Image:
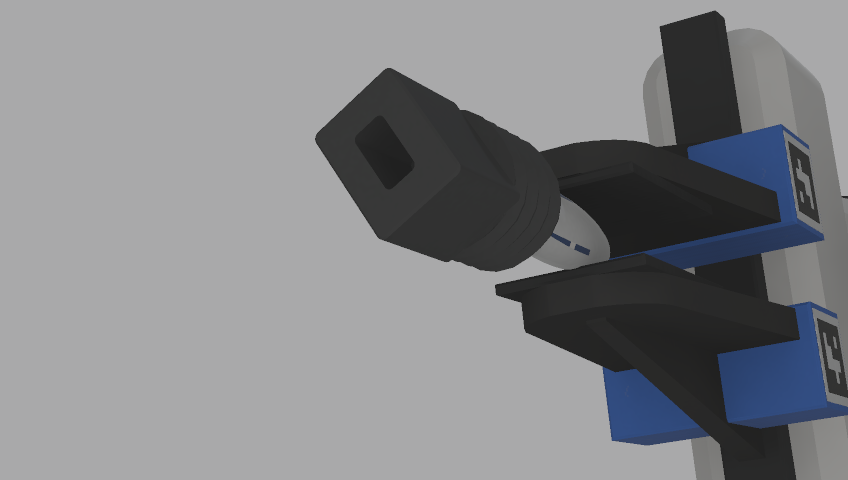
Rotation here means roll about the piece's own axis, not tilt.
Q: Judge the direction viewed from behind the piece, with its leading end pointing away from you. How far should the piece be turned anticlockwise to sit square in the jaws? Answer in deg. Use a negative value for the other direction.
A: 28.8
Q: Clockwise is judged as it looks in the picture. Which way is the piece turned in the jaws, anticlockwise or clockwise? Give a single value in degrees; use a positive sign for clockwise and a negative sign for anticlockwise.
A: -28.8
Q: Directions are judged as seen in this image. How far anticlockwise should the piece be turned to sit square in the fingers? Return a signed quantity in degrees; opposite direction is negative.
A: -28.8
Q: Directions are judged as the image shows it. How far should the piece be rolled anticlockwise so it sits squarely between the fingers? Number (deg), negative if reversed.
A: -28.8
